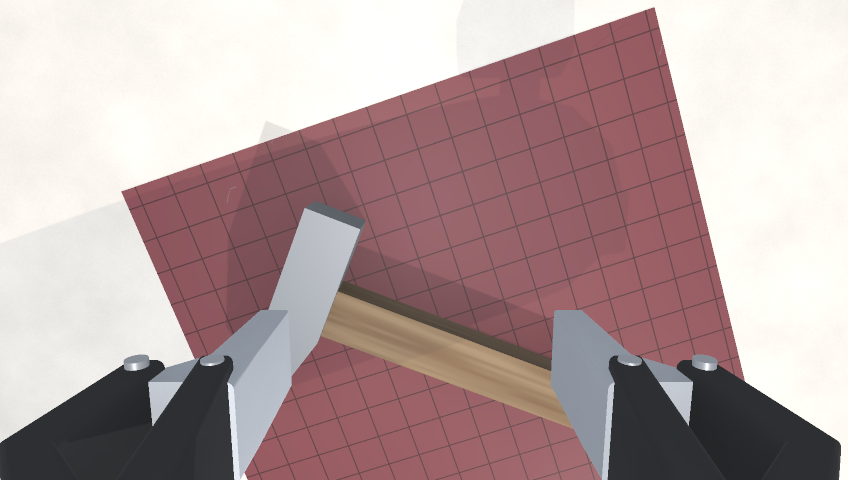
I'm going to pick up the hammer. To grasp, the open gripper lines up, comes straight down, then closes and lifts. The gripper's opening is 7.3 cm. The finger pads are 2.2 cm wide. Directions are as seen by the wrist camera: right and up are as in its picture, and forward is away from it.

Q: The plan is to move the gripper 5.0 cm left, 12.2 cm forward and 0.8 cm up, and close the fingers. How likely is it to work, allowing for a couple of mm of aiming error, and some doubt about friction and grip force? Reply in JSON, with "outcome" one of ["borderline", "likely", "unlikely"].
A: {"outcome": "likely"}
